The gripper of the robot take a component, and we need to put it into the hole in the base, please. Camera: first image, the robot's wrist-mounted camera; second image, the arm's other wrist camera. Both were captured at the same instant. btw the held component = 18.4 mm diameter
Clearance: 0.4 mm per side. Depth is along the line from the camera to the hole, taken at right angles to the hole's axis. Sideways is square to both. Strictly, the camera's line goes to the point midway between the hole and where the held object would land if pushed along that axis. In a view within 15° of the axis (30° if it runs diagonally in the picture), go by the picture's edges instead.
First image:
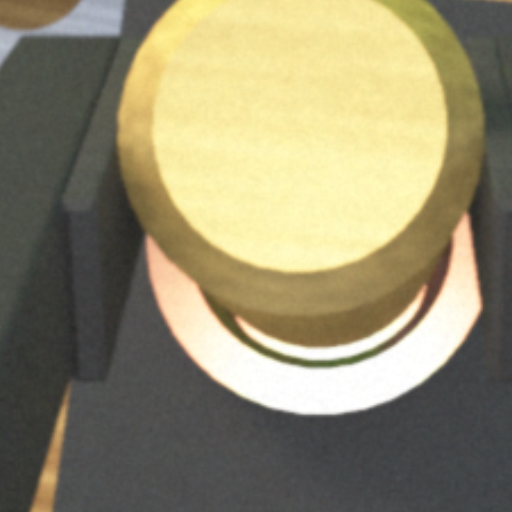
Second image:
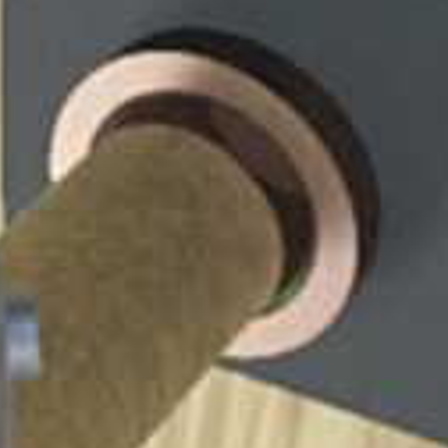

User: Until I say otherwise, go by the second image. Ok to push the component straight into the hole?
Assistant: Yes. It's lined up and straight, so push it straight in.
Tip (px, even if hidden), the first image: (320, 230)
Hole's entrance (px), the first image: (320, 233)
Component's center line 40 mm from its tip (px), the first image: (305, 153)
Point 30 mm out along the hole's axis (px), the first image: (314, 182)
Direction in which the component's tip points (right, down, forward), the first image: [0.00, 0.24, 0.97]
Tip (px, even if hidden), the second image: (188, 216)
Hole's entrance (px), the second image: (198, 207)
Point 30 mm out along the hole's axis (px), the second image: (7, 398)
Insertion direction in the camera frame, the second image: [0.55, -0.36, 0.75]
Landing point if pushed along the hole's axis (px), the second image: (197, 207)
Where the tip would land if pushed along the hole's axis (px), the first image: (320, 233)
